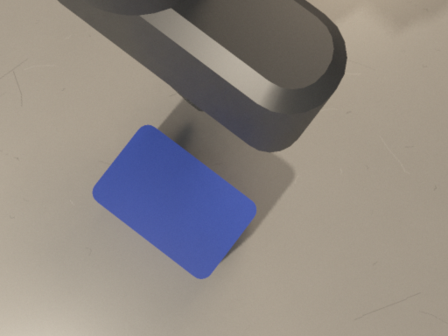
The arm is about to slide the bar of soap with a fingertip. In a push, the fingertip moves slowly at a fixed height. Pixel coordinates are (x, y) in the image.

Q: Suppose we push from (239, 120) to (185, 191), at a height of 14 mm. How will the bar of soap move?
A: It slides along with almost no turn.
